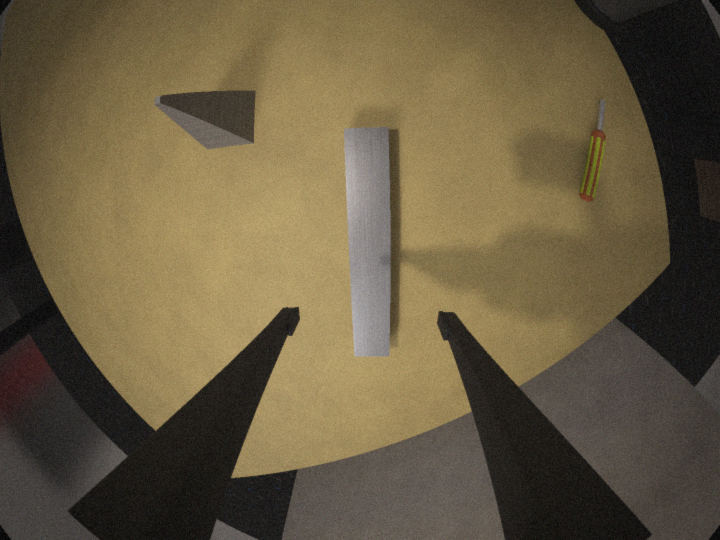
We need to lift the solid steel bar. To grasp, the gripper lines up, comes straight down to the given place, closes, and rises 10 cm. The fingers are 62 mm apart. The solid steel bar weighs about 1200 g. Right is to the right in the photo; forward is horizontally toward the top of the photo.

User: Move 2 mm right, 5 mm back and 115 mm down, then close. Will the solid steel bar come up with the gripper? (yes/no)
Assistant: yes
